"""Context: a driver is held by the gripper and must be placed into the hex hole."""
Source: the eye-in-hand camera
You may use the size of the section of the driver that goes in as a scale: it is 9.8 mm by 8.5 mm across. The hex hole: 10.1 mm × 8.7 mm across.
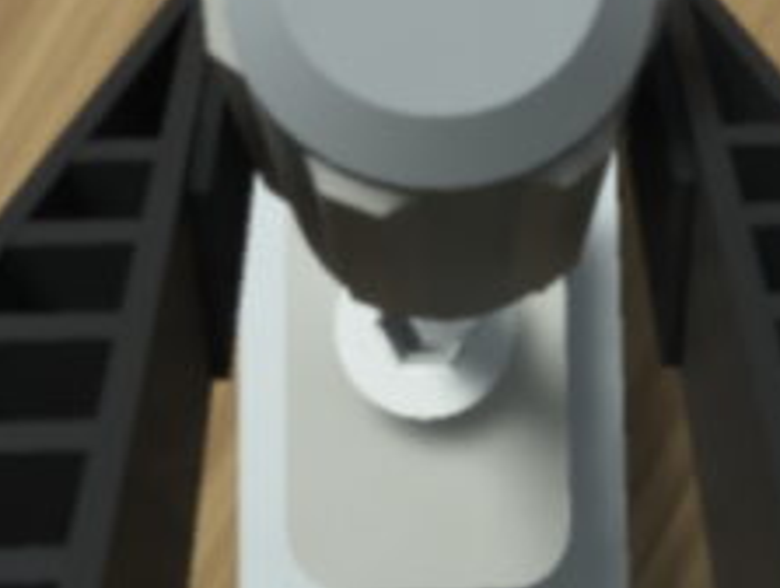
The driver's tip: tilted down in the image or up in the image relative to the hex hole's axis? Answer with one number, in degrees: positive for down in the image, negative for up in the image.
15
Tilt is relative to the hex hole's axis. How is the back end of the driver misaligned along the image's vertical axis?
Tilted up
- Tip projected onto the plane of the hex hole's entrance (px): (446, 302)
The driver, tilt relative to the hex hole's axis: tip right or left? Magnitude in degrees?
1° left
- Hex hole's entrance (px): (425, 324)
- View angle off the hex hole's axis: 6°
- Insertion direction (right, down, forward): [0.00, 0.15, 0.99]
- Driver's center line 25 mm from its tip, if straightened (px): (439, 327)
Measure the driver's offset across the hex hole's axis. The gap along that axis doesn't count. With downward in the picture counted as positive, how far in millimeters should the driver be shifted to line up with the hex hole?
+2 mm
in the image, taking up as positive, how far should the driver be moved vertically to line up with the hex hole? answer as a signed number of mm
-2 mm
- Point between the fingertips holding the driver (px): (441, 68)
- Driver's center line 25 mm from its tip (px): (445, 254)
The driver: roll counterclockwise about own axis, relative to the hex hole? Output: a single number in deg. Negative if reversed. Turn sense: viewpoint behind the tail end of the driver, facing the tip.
0
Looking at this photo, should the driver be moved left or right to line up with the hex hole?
It should be moved left.
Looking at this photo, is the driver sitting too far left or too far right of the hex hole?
It's sitting too far right.
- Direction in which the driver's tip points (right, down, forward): [-0.02, 0.40, 0.91]
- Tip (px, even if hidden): (446, 304)
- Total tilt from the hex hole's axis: 15°
